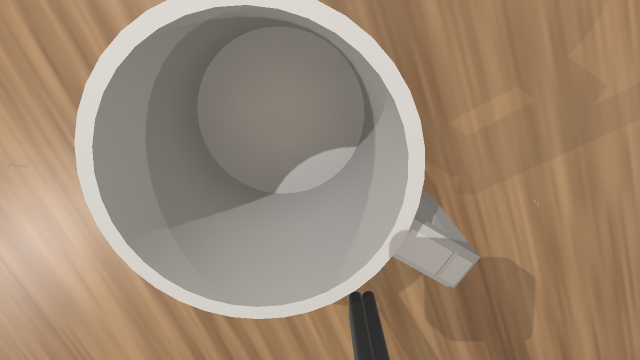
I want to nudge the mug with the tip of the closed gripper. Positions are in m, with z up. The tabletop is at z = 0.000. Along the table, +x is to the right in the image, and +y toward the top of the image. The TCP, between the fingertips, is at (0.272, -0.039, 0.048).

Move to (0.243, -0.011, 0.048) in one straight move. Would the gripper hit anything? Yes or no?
Yes

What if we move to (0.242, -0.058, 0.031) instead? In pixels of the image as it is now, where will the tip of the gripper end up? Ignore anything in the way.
(276, 320)

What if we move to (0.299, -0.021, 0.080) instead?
(493, 327)

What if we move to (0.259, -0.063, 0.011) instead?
(320, 298)

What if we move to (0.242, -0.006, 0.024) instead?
(273, 186)

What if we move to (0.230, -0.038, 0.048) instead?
(233, 302)

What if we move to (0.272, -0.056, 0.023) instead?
(352, 300)
